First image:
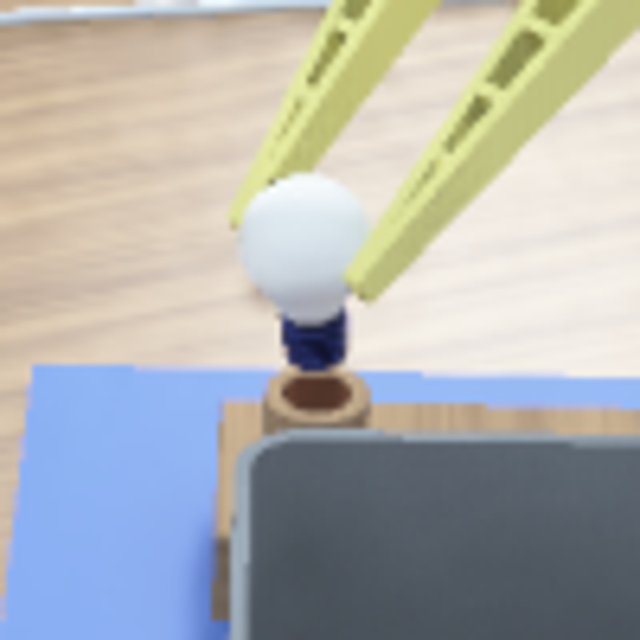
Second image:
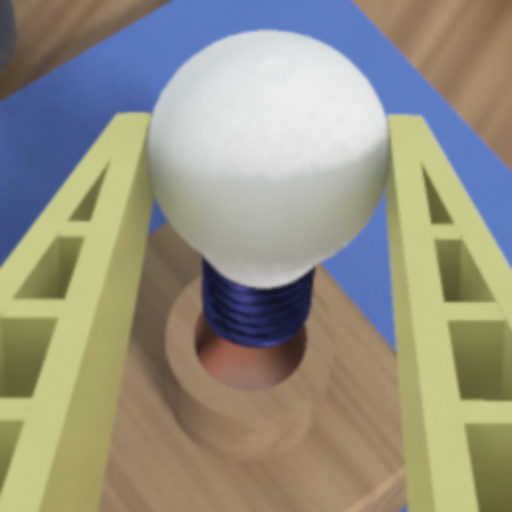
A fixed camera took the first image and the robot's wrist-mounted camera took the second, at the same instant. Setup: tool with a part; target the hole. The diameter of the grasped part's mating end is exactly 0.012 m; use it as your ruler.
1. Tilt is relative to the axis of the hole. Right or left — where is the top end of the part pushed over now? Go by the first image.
It is pushed over to the left.

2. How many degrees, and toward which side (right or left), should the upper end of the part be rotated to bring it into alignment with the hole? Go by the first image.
6° to the right

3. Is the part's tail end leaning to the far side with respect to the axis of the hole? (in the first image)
no

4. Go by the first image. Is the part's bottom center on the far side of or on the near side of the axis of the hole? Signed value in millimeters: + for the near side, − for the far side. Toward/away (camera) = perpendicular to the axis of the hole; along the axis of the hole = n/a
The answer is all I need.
0.0

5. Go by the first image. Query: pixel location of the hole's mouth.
(317, 392)

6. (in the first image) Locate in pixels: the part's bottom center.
(317, 351)

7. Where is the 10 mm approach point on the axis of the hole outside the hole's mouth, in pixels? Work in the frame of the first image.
(319, 347)

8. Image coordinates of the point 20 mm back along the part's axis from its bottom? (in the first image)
(307, 267)

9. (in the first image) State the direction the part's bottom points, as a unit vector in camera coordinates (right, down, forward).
[0.23, 0.71, 0.66]

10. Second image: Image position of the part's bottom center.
(255, 303)

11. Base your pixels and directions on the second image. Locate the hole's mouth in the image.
(250, 337)

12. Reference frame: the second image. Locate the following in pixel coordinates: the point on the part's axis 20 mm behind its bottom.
(265, 190)

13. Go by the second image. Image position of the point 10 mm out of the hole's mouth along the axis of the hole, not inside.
(253, 301)

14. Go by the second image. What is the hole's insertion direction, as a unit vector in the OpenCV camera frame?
[-0.07, 0.50, 0.86]

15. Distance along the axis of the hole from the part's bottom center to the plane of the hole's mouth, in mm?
9.1 mm

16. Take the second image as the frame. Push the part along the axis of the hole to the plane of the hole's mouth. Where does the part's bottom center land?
(252, 336)

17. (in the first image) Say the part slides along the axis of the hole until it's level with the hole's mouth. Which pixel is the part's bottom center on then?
(315, 392)

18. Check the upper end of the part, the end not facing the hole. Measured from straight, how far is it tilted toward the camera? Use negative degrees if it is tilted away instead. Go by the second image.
-10°

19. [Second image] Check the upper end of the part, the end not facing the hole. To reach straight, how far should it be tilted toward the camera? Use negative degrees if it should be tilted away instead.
10°
